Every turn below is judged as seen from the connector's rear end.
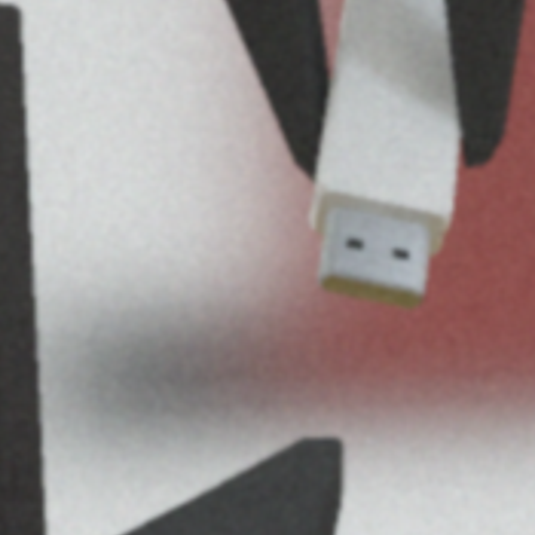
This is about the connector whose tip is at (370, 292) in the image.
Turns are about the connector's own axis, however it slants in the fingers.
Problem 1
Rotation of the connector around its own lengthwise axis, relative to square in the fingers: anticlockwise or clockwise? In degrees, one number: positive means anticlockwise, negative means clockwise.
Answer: 25
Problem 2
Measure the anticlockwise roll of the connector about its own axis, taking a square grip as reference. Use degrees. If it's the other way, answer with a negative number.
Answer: 25
